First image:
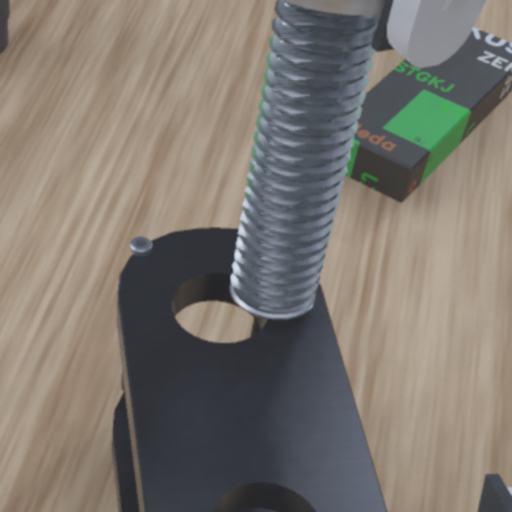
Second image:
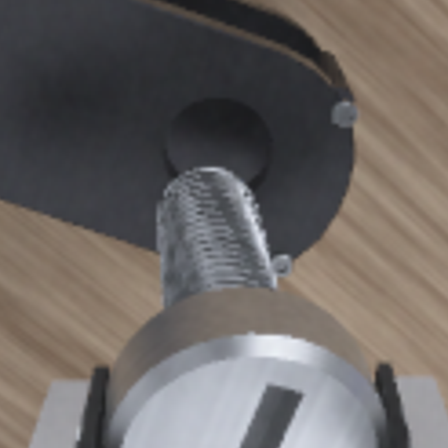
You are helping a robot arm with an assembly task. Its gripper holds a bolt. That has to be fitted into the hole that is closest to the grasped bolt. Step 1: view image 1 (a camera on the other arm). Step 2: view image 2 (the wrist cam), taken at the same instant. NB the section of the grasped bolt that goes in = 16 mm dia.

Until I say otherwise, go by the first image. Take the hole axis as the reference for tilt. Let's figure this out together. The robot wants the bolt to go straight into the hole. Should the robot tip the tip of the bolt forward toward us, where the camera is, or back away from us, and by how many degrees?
Back away from us, 6 degrees.
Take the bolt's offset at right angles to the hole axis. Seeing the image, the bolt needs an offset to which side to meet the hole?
The left
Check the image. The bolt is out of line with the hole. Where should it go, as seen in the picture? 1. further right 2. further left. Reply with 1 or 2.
2
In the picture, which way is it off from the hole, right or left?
right
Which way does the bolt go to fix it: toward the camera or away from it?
Toward the camera, 4.4 mm.
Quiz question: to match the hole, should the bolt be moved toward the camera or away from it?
Toward it
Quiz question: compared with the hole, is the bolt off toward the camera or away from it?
Away from it
